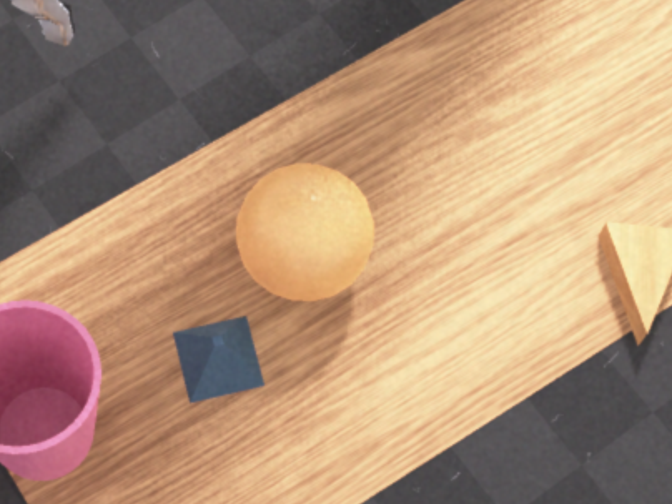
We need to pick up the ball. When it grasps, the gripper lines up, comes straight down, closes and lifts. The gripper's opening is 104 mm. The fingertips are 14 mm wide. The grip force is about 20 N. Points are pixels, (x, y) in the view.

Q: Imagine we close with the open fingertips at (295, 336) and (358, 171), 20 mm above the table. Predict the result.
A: It's held firmly, and lifts cleanly.
